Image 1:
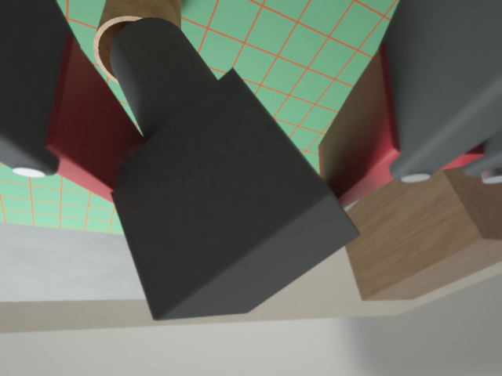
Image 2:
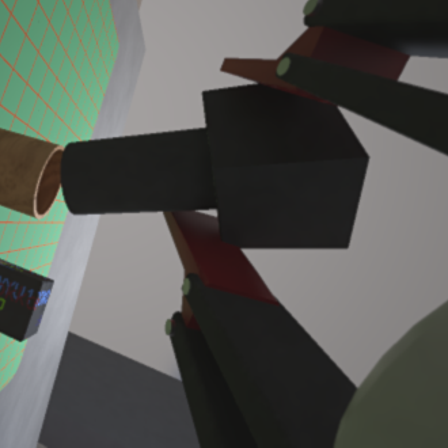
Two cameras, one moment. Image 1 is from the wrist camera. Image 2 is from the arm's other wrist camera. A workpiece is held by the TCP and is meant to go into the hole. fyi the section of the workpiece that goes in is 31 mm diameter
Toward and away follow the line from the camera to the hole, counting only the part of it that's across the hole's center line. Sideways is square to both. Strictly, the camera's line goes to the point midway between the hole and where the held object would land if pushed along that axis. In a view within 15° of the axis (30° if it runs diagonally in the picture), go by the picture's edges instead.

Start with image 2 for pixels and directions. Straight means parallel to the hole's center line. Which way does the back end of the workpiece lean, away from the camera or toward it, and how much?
Toward the camera, 7.7 degrees.
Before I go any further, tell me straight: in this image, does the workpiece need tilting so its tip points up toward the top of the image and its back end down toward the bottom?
Yes
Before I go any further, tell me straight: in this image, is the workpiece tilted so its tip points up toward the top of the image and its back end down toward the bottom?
No
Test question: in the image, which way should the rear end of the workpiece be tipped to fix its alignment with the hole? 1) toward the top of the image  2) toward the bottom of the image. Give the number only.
2
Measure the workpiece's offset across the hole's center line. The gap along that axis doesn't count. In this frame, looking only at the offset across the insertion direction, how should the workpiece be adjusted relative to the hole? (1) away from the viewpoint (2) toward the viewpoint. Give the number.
1
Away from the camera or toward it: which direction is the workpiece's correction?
Away from the camera.
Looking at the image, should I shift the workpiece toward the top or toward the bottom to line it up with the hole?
Shift it toward the bottom of the image.
